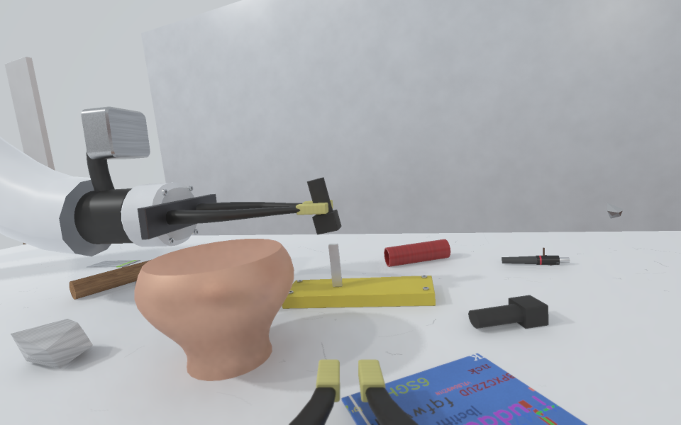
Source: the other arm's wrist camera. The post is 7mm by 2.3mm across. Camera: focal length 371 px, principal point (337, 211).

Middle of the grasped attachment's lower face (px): (329, 230)
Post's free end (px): (333, 243)
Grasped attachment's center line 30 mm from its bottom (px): (318, 191)
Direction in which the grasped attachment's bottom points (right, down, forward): [0.26, 0.95, 0.14]
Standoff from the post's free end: 8.5 mm
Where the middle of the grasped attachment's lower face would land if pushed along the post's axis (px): (330, 241)
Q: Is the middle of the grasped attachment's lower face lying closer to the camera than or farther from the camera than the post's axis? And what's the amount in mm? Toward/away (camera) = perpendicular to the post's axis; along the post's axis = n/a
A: Hard to tell from this view: probably between 3.0 mm farther and 17.0 mm farther. A closer look or another angle would help.
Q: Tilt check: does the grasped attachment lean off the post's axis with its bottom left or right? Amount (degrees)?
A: Right, 9°
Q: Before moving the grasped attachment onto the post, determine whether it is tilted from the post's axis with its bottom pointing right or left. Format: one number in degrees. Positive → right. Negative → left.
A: 9
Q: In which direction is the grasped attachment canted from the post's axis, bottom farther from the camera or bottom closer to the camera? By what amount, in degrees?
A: 0°
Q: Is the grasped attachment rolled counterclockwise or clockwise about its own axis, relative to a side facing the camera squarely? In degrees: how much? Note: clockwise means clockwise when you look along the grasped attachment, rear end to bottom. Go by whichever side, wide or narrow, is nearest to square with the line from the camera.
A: Clockwise, 18°
